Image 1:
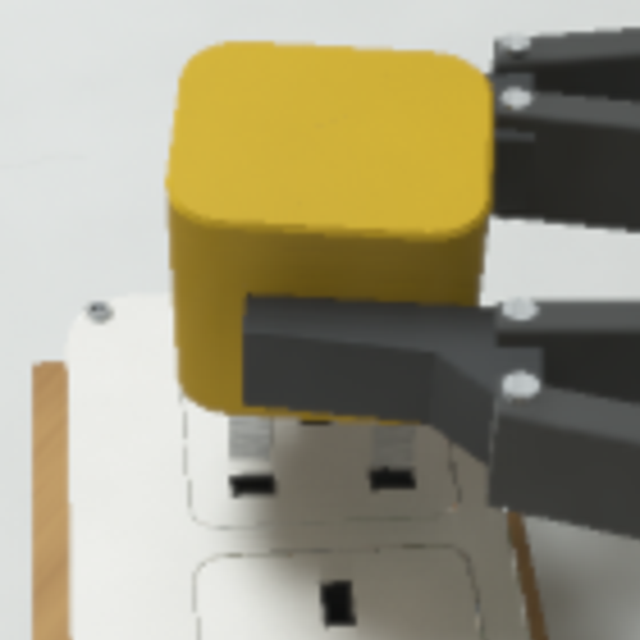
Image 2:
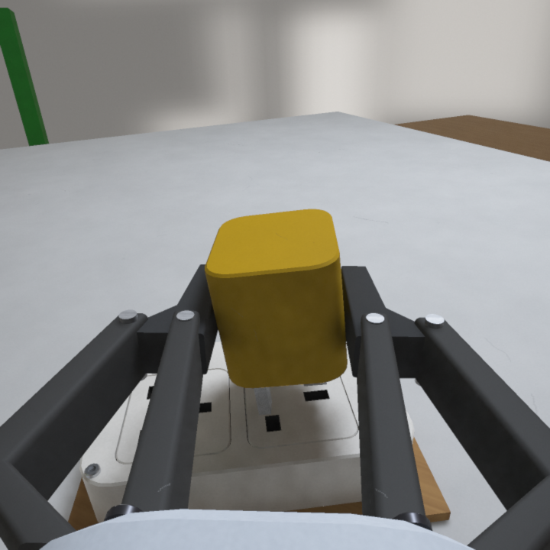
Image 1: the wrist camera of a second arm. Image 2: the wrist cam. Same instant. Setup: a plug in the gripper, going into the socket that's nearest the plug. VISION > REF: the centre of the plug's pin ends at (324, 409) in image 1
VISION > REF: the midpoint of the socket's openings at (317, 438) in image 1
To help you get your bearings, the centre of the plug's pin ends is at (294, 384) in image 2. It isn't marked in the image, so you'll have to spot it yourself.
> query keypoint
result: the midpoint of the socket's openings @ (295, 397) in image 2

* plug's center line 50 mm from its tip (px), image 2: (275, 257)
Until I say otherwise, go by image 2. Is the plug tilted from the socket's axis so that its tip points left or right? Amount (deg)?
right, 5 degrees
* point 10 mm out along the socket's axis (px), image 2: (295, 376)
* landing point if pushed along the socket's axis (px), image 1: (323, 441)
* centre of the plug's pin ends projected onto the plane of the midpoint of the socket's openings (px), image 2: (294, 399)
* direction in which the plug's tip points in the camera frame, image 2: [0.13, 0.88, 0.46]
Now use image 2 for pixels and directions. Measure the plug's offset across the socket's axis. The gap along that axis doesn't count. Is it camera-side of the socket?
Yes.
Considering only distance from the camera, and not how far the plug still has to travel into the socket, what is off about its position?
It is too close to the camera
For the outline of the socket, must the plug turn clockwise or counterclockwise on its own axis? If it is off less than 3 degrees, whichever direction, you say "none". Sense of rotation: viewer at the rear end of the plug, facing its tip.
counterclockwise
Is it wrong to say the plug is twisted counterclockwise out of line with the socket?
Yes
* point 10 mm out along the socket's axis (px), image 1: (318, 393)
